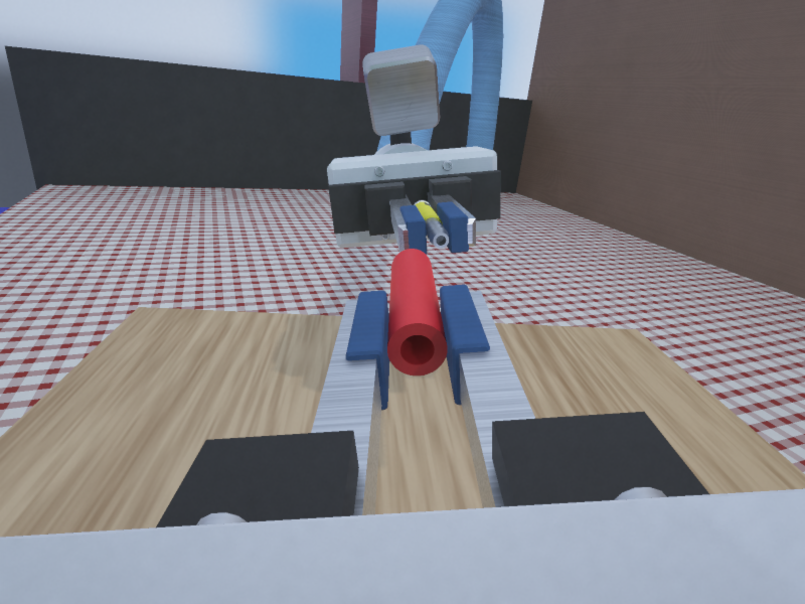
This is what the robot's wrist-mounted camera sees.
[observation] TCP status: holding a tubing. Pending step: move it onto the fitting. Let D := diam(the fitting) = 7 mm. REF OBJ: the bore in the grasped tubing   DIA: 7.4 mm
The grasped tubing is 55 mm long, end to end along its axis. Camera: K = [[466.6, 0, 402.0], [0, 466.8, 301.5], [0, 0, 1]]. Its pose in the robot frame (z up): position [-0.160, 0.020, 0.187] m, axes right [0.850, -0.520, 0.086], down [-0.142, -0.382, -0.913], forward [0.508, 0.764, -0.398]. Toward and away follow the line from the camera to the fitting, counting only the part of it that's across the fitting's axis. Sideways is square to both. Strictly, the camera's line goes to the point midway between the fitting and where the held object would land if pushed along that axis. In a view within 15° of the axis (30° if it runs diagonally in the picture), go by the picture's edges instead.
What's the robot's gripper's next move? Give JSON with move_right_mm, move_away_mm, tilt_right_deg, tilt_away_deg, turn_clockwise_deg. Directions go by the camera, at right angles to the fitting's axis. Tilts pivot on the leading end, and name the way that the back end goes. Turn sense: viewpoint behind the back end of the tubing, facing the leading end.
{"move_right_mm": 12.7, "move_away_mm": -0.8, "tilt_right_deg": 4, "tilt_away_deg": 0, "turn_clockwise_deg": 0}

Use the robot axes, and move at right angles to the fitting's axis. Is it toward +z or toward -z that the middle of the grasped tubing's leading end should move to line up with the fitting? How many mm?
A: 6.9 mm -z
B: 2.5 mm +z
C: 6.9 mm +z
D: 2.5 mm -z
C

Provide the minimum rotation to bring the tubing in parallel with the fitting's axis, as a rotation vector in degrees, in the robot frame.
[-2, 1, 4]

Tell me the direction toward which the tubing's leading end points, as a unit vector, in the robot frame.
[0.52, 0.86, -0.01]
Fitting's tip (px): (441, 240)
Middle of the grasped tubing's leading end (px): (411, 267)
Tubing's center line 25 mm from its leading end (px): (413, 297)
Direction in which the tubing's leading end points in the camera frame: [-0.01, -0.39, 0.92]
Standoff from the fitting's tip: 11.0 mm
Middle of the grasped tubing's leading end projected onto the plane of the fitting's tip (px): (408, 258)
